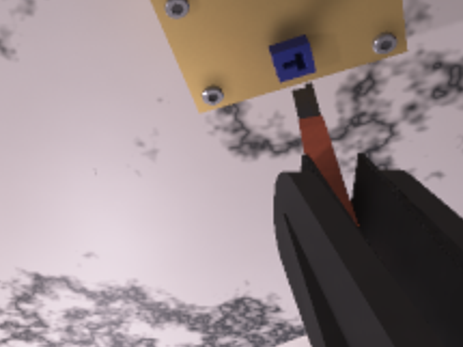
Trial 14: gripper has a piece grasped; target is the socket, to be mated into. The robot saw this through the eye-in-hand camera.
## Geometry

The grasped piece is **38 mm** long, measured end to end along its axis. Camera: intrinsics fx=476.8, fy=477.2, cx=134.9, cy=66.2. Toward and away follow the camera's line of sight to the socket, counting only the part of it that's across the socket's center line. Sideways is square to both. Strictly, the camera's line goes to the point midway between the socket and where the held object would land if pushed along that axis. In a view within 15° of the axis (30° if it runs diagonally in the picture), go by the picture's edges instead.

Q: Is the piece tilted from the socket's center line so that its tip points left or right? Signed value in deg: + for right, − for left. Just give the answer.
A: 8

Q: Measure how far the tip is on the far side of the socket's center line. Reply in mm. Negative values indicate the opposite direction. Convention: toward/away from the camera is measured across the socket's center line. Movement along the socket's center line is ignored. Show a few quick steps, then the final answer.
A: Tip at (302, 89), socket at (294, 63)
Gap along the axis ≈ 5.9 mm
Pushed straight in, it lands at (296, 76)
Its miss has a component of 12.3 px to the far side
Scale that way ≈ 3.09 px/mm
Offset = 12.3 / 3.09 = 4.0 mm
Answer: 4.0

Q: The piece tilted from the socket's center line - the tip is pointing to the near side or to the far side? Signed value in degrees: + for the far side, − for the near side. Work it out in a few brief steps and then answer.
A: Tip at (302, 89)
20 mm back along its center line: (320, 162)
If it were straight, that would be at (328, 146)
The difference has a component of 15.5 px to the far side
At about 3.21 px/mm, that's 15.5 / 3.21 = 4.8 mm
Its tail end leans asin(4.8 / 20) = 14° that way, so its tip points to the near side
Answer: -14

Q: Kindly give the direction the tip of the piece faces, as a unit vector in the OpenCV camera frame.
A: [0.02, -0.78, 0.63]
